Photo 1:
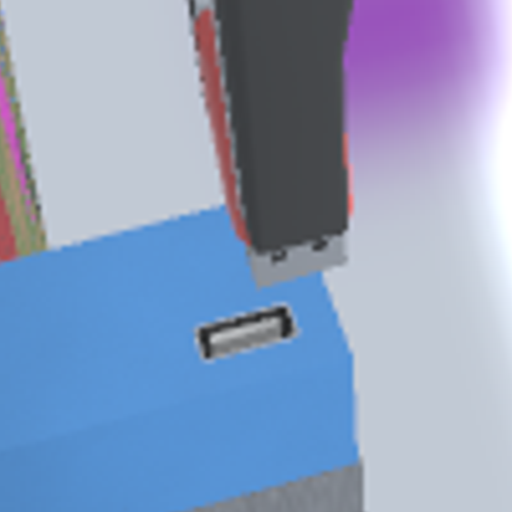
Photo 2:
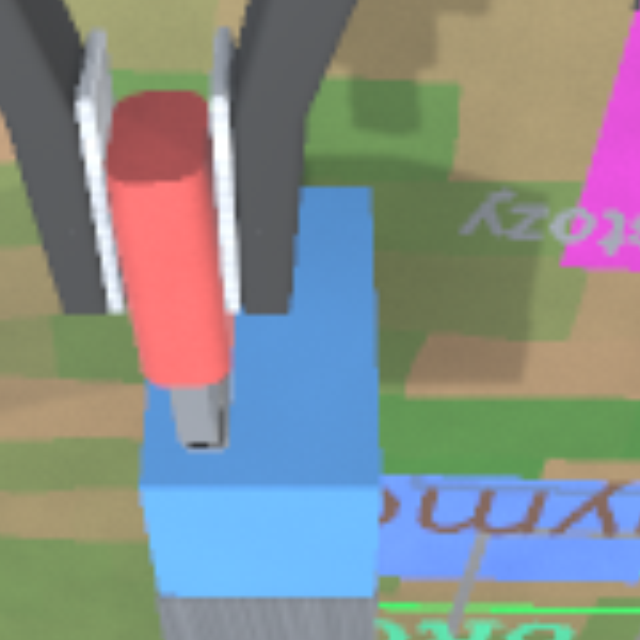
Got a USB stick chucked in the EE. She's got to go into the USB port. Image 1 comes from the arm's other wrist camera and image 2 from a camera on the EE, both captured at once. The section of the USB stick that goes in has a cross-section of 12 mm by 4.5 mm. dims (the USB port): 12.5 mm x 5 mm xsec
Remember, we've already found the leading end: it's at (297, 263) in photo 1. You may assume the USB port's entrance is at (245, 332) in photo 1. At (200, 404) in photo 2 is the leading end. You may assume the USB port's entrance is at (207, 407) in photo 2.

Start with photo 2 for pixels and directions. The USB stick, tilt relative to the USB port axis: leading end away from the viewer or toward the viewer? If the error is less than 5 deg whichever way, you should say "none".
none
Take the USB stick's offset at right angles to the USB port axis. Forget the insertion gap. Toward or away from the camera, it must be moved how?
Away from the camera
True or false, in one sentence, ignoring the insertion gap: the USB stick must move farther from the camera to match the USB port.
True, it must move farther from the camera.
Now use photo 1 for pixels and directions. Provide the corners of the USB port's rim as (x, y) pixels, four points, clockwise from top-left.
(195, 329), (286, 305), (296, 334), (204, 359)
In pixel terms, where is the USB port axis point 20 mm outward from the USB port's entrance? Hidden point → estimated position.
(231, 238)
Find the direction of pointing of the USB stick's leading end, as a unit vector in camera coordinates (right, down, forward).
[0.02, 0.57, 0.82]
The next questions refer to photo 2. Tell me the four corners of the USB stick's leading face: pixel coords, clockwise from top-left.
(184, 366), (220, 366), (216, 444), (178, 445)
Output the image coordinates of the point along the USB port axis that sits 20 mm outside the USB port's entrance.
(197, 309)
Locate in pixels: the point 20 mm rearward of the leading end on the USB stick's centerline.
(181, 292)
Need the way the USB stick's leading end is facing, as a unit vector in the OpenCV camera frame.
[0.04, 0.63, 0.77]
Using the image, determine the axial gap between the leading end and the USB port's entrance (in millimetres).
11
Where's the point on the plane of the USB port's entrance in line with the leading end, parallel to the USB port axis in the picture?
(206, 458)
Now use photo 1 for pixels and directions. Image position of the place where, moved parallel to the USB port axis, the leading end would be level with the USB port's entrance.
(302, 315)
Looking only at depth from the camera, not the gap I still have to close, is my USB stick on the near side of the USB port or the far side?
It's on the far side.
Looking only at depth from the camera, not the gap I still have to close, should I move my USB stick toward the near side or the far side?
Toward the near side.
